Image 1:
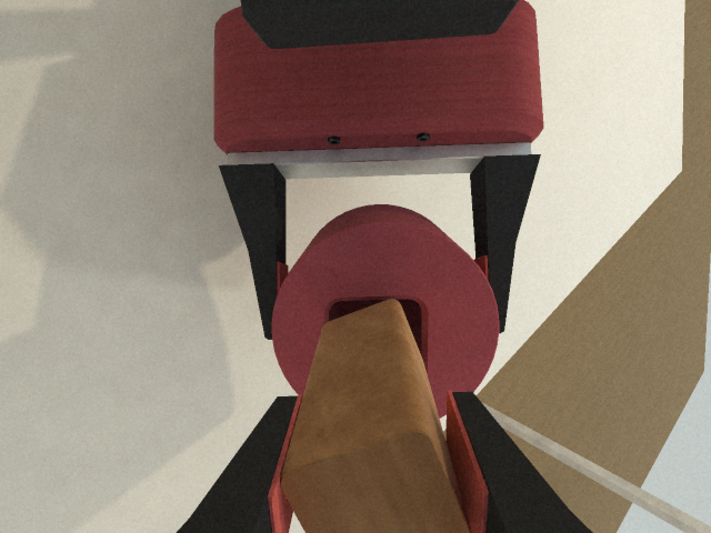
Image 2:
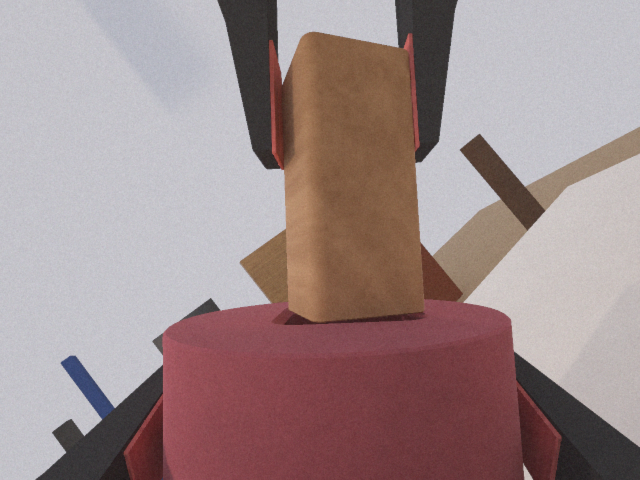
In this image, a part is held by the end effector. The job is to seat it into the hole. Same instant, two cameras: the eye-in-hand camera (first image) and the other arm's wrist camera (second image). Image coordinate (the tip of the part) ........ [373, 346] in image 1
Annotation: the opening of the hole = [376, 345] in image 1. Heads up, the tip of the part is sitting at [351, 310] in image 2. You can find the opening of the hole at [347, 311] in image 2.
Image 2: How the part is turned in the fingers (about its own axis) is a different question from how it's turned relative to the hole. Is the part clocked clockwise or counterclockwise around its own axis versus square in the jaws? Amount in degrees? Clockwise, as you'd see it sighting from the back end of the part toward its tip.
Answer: counterclockwise, 20°

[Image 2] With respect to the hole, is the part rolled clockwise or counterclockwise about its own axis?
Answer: counterclockwise

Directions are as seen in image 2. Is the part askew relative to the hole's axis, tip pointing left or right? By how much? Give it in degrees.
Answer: 0°
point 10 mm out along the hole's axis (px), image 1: [376, 358]
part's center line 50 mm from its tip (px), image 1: [376, 443]
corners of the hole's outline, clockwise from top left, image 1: [327, 303], [422, 300], [422, 385], [332, 387]
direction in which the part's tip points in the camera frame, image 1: [0.01, -0.25, 0.97]
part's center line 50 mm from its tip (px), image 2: [343, 134]
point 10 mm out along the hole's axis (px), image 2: [345, 274]
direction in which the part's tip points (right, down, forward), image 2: [0.04, 1.00, -0.08]
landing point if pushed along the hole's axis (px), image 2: [351, 311]
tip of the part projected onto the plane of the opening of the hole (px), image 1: [373, 346]
